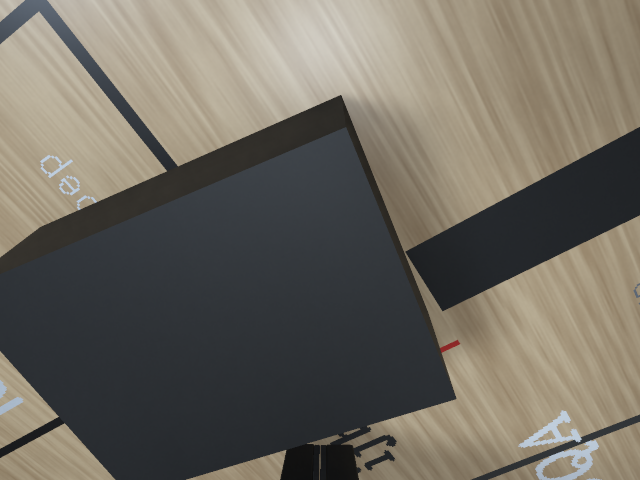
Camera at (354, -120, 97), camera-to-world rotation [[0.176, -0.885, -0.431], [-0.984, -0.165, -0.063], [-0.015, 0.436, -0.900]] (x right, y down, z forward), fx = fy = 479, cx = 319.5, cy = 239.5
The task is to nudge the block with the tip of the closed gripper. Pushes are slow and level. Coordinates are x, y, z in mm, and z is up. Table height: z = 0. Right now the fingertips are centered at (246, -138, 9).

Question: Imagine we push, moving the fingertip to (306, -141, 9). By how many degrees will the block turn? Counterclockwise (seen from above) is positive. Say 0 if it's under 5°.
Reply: 36

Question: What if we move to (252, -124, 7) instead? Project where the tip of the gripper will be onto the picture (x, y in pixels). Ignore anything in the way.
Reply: (271, 438)
